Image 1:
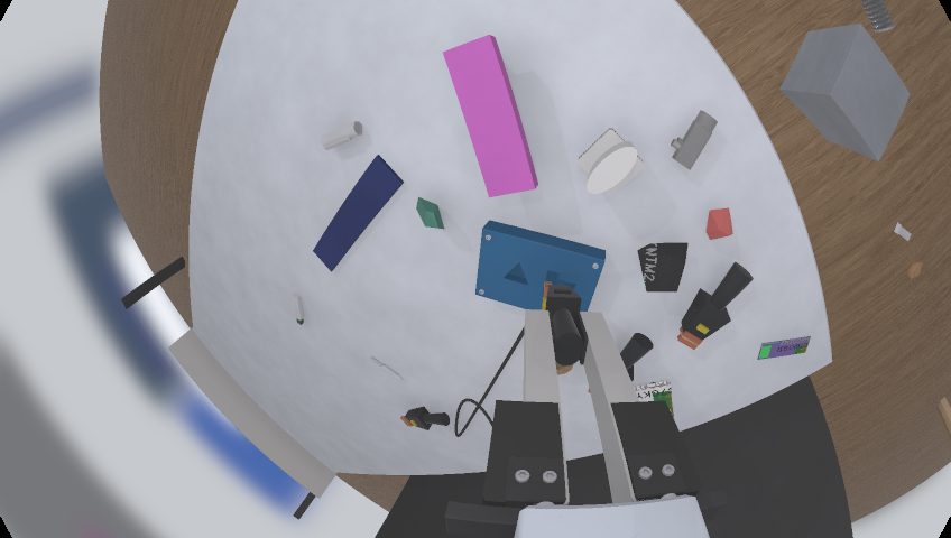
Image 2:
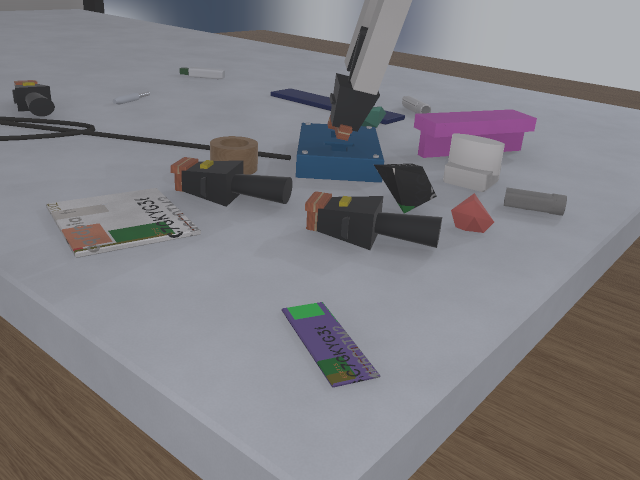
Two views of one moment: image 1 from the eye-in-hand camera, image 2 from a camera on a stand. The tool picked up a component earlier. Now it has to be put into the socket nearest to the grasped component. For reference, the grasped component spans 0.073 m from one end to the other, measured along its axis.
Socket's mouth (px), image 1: (559, 287)
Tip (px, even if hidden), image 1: (556, 293)
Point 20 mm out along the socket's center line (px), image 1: (554, 302)
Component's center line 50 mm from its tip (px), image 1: (563, 328)
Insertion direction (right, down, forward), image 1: [0.35, -0.50, 0.80]
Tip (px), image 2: (340, 133)
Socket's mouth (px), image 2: (339, 146)
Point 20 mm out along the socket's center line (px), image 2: (341, 119)
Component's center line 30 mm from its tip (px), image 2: (353, 95)
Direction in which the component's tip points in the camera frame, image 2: [-0.28, 0.77, 0.58]
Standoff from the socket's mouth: 9.4 mm
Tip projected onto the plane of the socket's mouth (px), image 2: (339, 146)
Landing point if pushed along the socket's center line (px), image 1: (558, 286)
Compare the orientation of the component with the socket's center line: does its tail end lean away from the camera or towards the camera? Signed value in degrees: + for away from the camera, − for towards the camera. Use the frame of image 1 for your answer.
-14
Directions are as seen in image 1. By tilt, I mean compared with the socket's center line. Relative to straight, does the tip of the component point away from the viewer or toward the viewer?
away
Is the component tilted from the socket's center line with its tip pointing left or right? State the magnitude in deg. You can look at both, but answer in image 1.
Left, 11°
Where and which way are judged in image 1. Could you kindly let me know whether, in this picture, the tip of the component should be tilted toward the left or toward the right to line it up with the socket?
The tip should be tilted toward the right.
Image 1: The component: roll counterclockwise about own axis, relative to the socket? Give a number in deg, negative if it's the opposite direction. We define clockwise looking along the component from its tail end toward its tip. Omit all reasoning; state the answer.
9
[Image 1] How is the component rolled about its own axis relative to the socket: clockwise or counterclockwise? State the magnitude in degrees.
Counterclockwise, 9°
